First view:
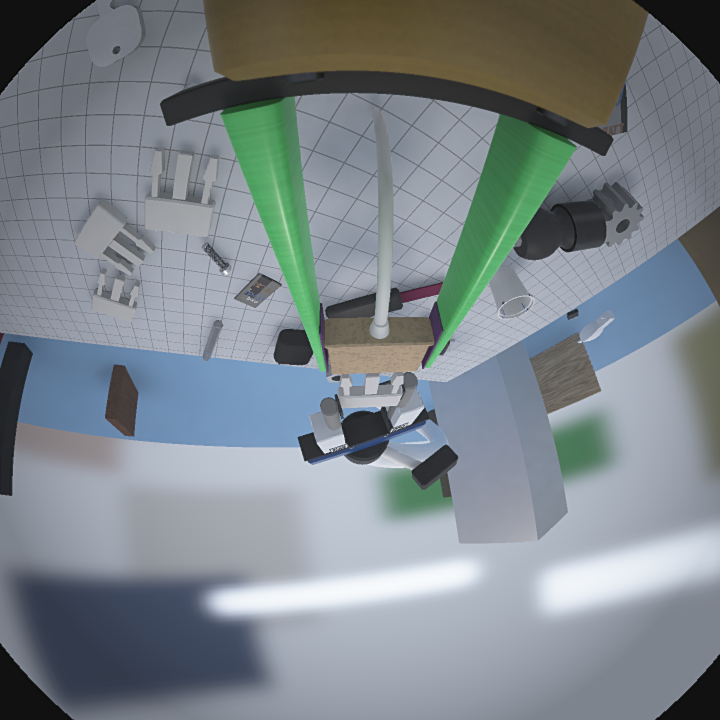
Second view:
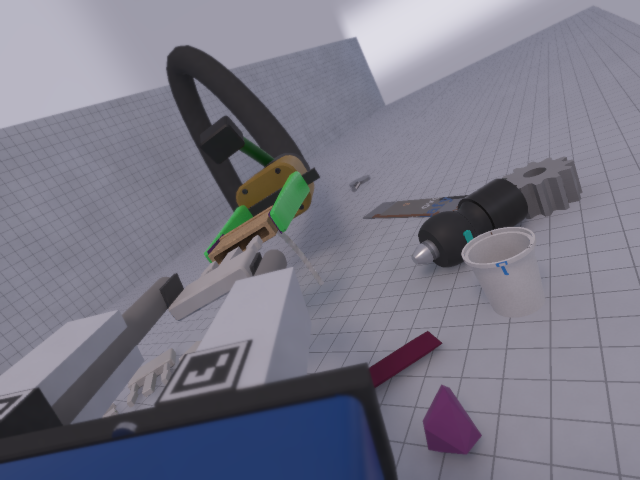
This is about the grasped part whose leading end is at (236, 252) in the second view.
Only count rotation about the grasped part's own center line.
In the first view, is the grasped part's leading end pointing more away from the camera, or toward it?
Toward

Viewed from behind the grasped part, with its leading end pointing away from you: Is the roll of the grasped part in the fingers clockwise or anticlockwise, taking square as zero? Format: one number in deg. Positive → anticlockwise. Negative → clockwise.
16

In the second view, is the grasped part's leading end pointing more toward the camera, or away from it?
Away

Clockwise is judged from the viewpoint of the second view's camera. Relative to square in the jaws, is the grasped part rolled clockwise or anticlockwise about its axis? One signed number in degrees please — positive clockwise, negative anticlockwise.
-16
